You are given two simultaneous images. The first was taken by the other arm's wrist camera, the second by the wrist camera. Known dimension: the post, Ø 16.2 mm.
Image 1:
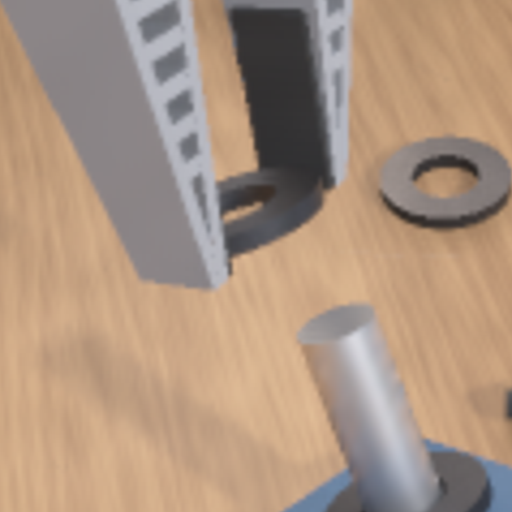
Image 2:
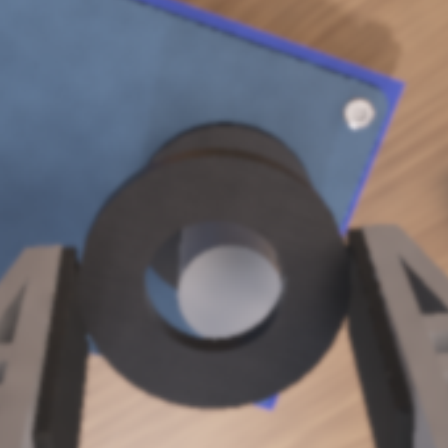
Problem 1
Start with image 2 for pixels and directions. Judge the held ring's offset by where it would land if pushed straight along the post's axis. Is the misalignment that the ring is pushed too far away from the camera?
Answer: No
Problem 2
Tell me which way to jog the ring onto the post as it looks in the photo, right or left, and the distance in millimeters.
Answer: Right, 2.1 millimeters
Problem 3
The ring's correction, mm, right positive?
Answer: 2.1 mm
